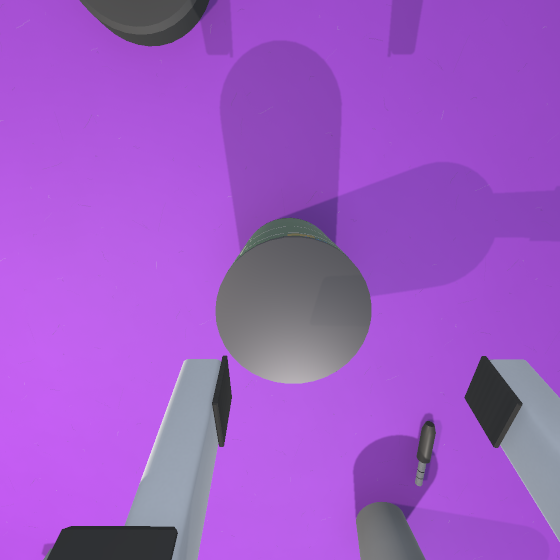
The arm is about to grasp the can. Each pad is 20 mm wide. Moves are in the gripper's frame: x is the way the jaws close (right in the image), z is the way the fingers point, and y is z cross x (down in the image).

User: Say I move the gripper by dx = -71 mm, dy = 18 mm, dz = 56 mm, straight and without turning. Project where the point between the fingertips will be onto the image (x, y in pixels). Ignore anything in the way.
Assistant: [191, 320]

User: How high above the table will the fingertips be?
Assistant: 96 mm

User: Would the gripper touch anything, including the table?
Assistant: Yes

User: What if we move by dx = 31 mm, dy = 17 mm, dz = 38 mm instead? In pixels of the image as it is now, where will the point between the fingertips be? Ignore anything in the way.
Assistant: [398, 342]

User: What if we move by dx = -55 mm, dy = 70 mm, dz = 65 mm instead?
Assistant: [232, 376]

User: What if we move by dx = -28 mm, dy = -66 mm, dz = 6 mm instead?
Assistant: [267, 177]

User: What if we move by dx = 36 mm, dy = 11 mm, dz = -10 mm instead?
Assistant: [459, 424]
